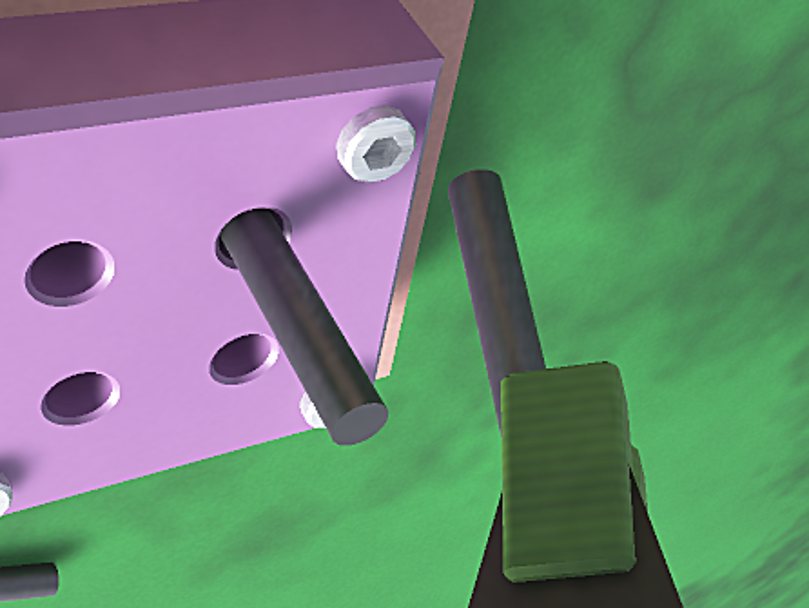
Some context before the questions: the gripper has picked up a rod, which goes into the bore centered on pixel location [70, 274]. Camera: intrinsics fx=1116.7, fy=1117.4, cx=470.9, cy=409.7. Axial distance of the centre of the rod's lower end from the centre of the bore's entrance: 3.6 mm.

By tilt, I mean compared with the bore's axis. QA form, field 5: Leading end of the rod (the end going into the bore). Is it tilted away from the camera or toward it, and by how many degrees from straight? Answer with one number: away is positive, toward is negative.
-7.8°
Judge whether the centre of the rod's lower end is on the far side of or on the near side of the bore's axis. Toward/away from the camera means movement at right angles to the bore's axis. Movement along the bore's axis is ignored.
far side
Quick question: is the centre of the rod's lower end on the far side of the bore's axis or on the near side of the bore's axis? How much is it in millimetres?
9 mm to the far side
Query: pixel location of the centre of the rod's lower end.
(474, 185)
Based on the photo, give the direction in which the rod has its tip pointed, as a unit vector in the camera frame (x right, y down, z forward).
[-0.19, -0.91, 0.37]
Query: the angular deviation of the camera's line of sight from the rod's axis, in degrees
57.2
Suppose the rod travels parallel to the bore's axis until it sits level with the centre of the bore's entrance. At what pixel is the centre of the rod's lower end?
(453, 157)
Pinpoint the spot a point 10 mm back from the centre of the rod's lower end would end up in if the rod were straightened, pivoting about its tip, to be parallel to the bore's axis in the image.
(539, 272)
